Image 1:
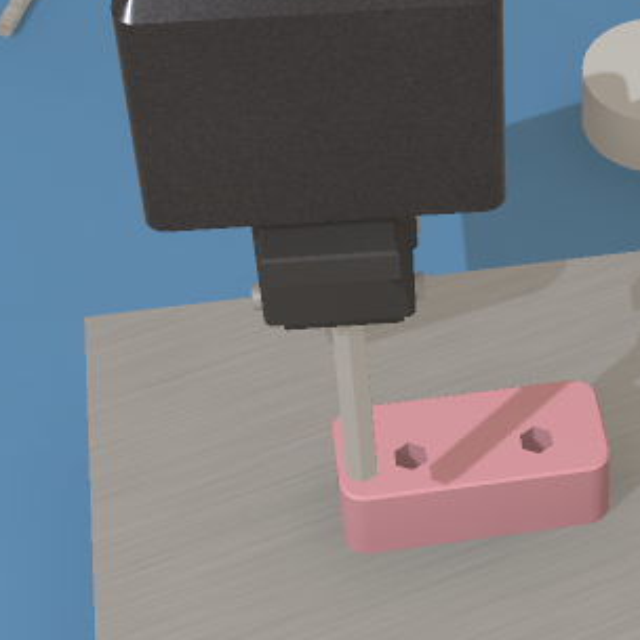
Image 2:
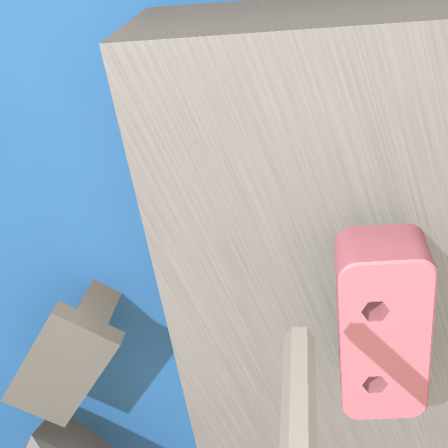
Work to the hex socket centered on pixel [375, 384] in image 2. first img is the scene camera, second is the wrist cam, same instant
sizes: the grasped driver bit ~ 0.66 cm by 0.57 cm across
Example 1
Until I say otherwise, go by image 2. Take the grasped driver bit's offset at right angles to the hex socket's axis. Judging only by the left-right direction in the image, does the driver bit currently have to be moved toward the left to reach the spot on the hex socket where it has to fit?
No

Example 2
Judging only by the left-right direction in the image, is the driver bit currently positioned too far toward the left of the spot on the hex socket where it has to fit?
Yes

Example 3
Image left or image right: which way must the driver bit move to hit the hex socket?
Image right

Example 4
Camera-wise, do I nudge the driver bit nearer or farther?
farther

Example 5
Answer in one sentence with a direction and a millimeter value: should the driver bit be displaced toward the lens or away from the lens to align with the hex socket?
It should be displaced 37.2 mm away from the lens.
